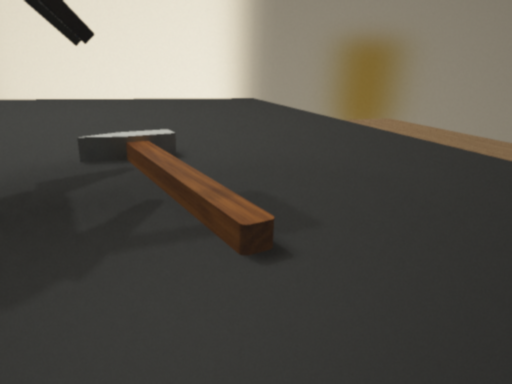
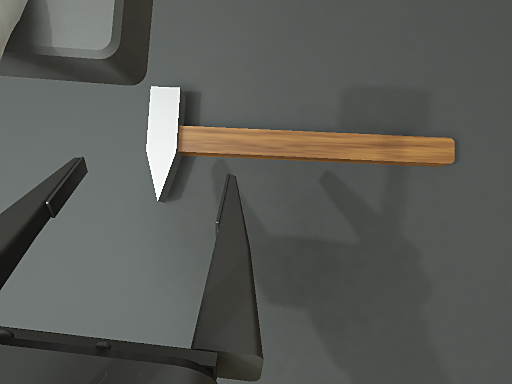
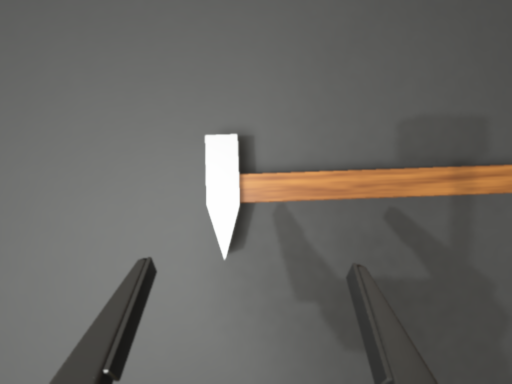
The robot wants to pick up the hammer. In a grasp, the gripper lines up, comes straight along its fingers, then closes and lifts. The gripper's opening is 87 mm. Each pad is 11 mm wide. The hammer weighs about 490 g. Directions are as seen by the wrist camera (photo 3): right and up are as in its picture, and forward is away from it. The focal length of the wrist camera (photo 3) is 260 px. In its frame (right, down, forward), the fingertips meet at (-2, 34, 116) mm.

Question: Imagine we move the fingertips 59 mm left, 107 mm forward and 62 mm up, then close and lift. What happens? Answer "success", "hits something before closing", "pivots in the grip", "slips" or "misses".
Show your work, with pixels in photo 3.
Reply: Open fingertips: (134, 157) and (235, 160)
Their height above the table: 16 mm
Way in: a finger hits the hammer at (235, 179).
Answer: hits something before closing
